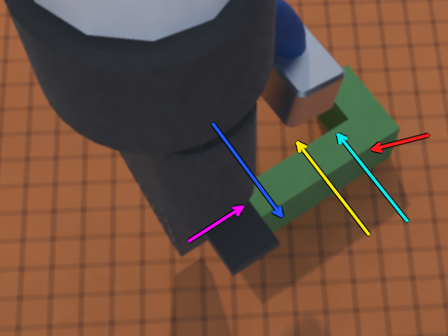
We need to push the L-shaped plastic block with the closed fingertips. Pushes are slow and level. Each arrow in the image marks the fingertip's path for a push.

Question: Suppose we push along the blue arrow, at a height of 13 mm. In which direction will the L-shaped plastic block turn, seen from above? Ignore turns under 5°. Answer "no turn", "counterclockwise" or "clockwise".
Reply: counterclockwise
